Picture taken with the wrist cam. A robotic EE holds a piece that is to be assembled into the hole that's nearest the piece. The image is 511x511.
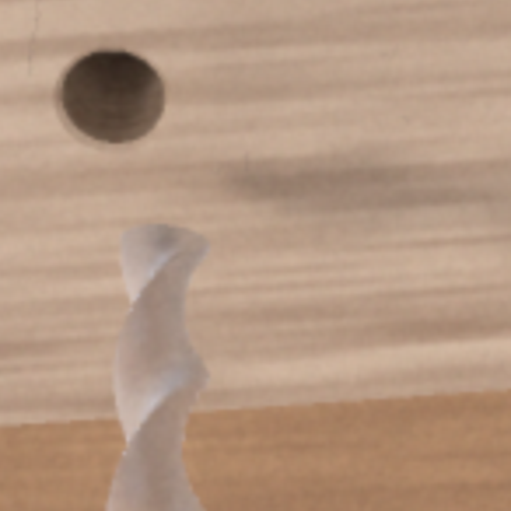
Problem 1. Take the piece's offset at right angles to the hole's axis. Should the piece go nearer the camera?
Yes
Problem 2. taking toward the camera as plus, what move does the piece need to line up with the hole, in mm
+4.9 mm
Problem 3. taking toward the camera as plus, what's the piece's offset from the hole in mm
-4.9 mm
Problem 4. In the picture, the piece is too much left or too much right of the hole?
Too much right
